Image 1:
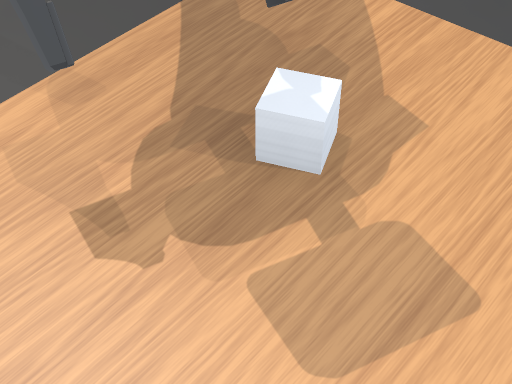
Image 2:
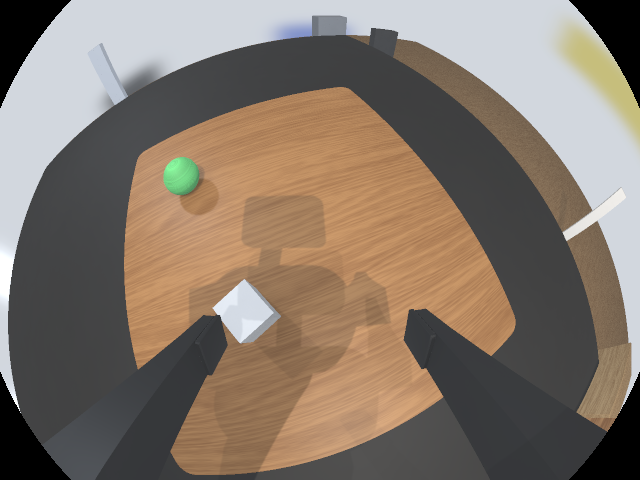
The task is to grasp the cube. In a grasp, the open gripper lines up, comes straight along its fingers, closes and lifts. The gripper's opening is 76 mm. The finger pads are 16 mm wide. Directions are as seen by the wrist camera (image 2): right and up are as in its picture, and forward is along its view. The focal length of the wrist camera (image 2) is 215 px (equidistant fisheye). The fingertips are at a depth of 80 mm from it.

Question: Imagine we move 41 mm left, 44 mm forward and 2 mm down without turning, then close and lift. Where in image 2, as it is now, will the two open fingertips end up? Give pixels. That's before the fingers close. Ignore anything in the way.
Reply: (198, 300) and (312, 303)

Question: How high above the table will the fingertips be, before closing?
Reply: 18 mm

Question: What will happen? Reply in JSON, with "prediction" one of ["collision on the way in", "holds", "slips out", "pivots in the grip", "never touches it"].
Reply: {"prediction": "holds"}

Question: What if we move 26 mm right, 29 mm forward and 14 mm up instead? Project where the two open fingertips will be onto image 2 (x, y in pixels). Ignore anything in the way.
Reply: (292, 287) and (428, 279)

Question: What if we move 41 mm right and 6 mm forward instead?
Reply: (321, 330) and (470, 310)

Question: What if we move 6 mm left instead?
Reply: (212, 328) and (392, 326)
